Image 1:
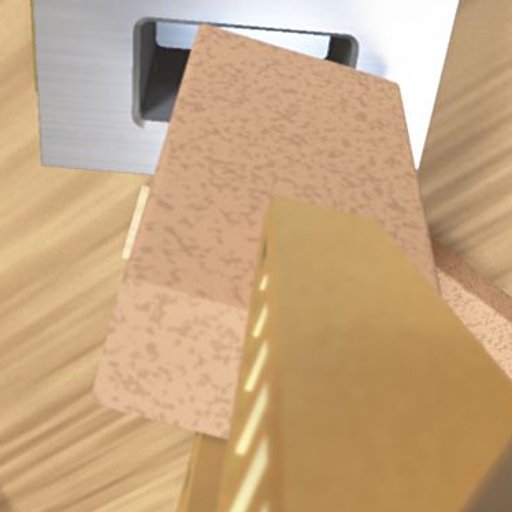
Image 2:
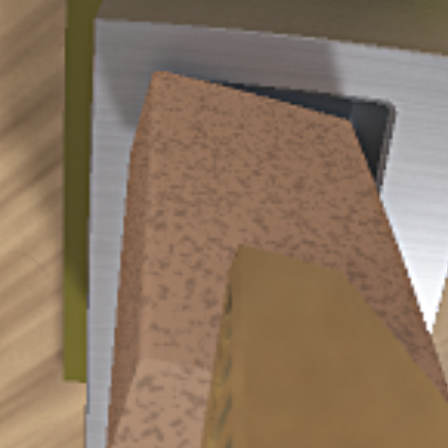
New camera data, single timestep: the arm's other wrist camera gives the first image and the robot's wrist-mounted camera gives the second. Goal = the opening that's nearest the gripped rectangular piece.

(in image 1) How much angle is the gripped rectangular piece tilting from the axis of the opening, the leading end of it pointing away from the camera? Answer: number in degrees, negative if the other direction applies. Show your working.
Leading end at [285, 101]
20 mm back along its center line: [282, 160]
If it were straight, that would be at [288, 164]
The difference has a component of 4.0 px closer to the camera
At about 6.59 px/mm, that's 4.0 / 6.59 = 0.6 mm
Its tail end leans asin(0.6 / 20) = 2° that way, so its leading end points farther from the camera
Answer: 2
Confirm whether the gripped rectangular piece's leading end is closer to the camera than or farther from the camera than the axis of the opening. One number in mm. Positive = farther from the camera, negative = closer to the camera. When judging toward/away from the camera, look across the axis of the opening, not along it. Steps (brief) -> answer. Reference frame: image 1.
Image 1: leading end at [285, 101], opening at [242, 83]
Image 2: leading end at [240, 140], opening at [282, 142]
Let g be the gap along the axis, d the offset away from image 1's camera, and s the offset to the right in image 1
s ≈ 6.7 mm
In image 1 it looks 2.4 mm out along the axis: 0.4 g + 0.91 d - 0.05 s = 2.4
In image 2 it looks -1.3 mm out along the axis: 0.41 g - 0.9 d - 0.13 s = -1.3
Solving: g = 2.8 mm, d = 1.8 mm
Answer: 1.8
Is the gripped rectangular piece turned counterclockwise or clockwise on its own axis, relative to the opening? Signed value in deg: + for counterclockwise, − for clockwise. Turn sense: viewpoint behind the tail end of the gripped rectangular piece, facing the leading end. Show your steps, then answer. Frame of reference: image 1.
Across its leading end, its midline runs from [186, 71] to [383, 130]
Matched to the opening, that would run from [183, 90] to [388, 112]
So it's rolled about 11° clockwise
Answer: -11
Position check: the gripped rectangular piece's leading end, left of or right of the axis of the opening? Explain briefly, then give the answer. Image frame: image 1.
Leading end at [285, 101], opening at [242, 83]
Gap along the axis ≈ 2.9 mm
Pushed straight in, it lands at [285, 93]
Its miss has a component of 43.2 px right
Scale that way ≈ 6.48 px/mm
Offset = 43.2 / 6.48 = 6.7 mm
Answer: right
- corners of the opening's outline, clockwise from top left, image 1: [139, 22], [354, 41], [337, 139], [137, 122]
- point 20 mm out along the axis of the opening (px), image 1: [239, 144]
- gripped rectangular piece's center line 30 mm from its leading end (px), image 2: [255, 243]
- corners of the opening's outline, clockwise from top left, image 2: [184, 84], [391, 106], [373, 198], [177, 179]
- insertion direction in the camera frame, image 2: [0.05, -0.62, 0.78]
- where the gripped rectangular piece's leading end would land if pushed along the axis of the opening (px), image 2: [240, 132]
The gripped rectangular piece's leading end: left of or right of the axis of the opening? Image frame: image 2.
left
